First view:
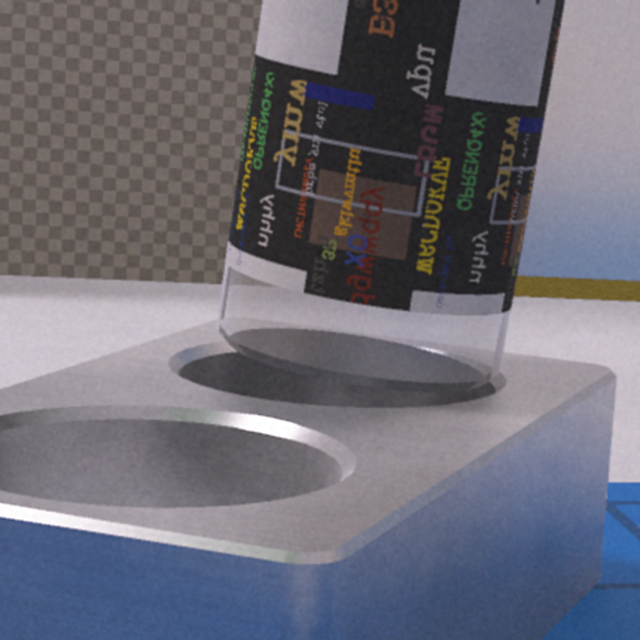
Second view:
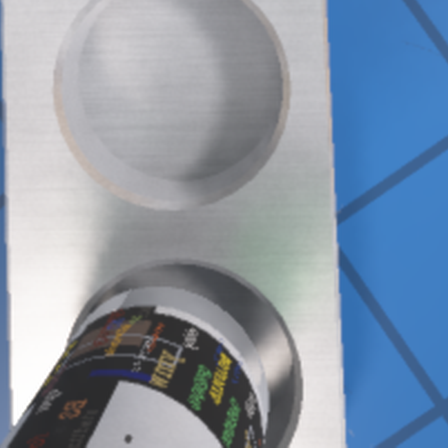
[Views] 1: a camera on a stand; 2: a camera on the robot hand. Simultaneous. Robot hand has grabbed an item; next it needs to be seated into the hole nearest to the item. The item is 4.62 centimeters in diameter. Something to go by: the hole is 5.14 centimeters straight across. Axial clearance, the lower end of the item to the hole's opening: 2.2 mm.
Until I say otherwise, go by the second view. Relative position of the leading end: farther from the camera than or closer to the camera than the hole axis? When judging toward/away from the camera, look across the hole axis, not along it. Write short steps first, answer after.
The second view: leading end at [165, 387], hole at [180, 383]
The first view: leading end at [357, 358], hole at [339, 369]
Let g be the gap along the axis, d the offset away from the second view's camera, and s the offset to the right in the second view
s ≈ -3.0 mm
In the second view it looks 1.6 mm out along the axis: 0.4 g + 0.92 d + 0.01 s = 1.6
In the first view it looks 2.0 mm out along the axis: 0.98 g + 0.16 d + 0.12 s = 2.0
Solving: g = 2.3 mm, d = 0.8 mm
So: farther
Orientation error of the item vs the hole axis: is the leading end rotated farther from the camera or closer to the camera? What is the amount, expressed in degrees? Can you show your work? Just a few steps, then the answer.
Leading end at [165, 387]
20 mm back along its center line: [146, 436]
If it were straight, that would be at [155, 432]
The difference has a component of 6.4 px farther from the camera
At about 5.1 px/mm, that's 6.4 / 5.1 = 1.3 mm
Its tail end leans asin(1.3 / 20) = 4° that way, so its leading end points closer to the camera
So: closer, 4°
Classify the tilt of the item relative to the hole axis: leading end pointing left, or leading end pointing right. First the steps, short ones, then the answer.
Leading end at [165, 387]
20 mm back along its center line: [146, 436]
If it were straight, that would be at [155, 432]
The difference has a component of 7.7 px left
At about 4.99 px/mm, that's 7.7 / 4.99 = 1.5 mm
Its tail end leans asin(1.5 / 20) = 4° that way, so its leading end points right
So: right
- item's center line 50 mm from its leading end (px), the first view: [406, 50]
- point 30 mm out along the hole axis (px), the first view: [349, 185]
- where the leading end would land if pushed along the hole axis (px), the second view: [166, 383]
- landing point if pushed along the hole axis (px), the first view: [357, 372]
